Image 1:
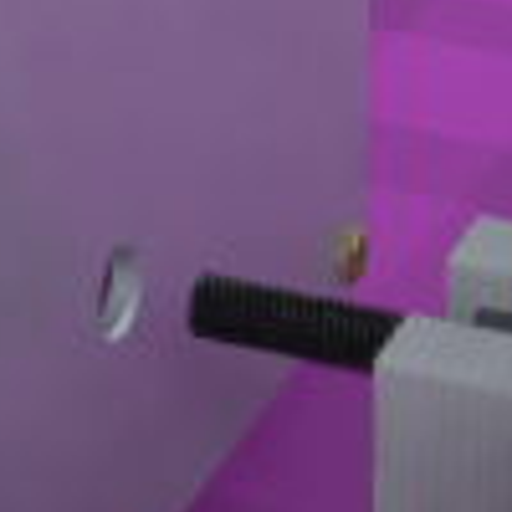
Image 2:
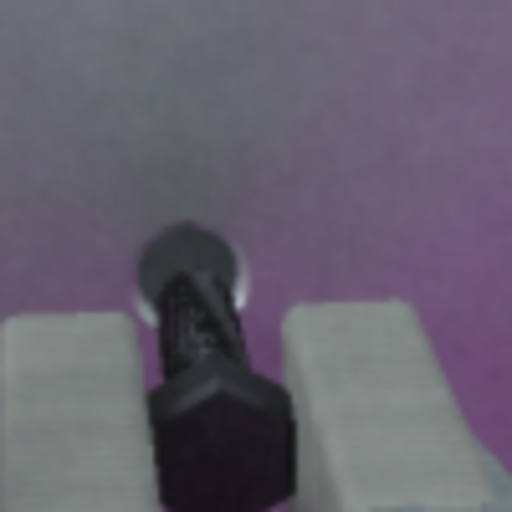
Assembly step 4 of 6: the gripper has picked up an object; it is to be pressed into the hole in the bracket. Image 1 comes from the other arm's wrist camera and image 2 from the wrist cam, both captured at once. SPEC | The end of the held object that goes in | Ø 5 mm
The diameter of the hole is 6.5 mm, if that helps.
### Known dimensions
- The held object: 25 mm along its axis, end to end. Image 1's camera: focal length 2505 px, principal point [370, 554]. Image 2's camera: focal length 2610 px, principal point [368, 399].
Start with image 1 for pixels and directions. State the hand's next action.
It's lined up and straight, so slide it straight in.
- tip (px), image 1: [199, 303]
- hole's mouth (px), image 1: [121, 290]
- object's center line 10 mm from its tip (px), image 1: [327, 331]
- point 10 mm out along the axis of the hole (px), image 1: [247, 316]
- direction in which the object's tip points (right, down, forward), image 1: [-0.94, -0.22, 0.27]
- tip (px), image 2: [195, 306]
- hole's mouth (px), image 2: [188, 279]
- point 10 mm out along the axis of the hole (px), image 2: [198, 330]
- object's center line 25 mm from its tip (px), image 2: [221, 458]
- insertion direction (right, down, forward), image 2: [-0.12, -0.35, 0.93]
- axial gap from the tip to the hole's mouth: 6 mm
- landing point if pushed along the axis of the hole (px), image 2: [188, 275]
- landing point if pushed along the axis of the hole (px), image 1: [121, 287]
